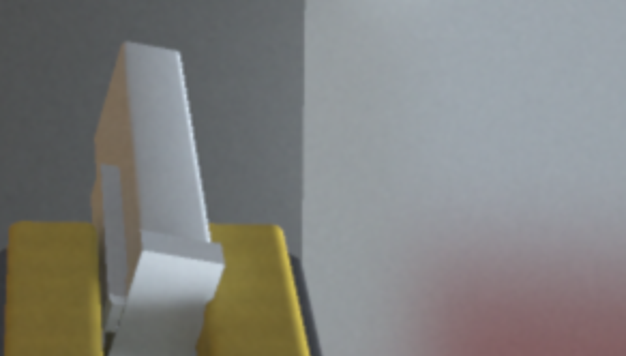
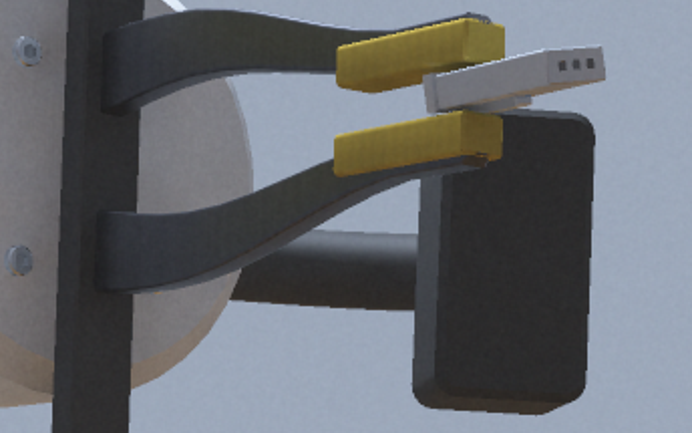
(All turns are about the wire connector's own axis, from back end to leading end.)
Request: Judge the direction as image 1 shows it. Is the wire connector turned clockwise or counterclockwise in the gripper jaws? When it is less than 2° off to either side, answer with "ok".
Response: Clockwise
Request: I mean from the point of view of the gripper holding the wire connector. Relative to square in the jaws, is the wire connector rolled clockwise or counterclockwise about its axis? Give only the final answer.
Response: Clockwise
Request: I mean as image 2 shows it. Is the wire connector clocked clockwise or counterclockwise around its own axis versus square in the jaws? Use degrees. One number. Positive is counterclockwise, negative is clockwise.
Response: 12
